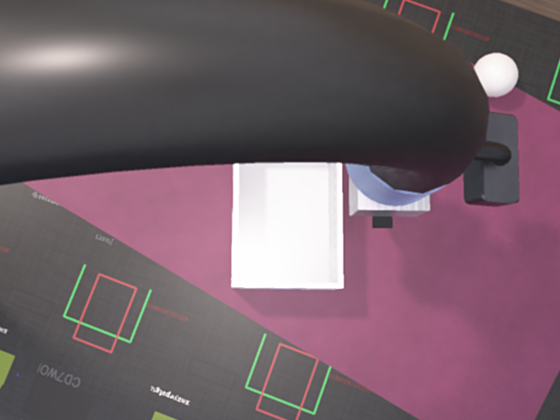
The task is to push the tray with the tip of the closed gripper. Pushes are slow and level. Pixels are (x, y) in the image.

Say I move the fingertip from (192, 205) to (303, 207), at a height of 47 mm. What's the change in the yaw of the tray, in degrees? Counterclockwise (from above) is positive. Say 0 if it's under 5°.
0
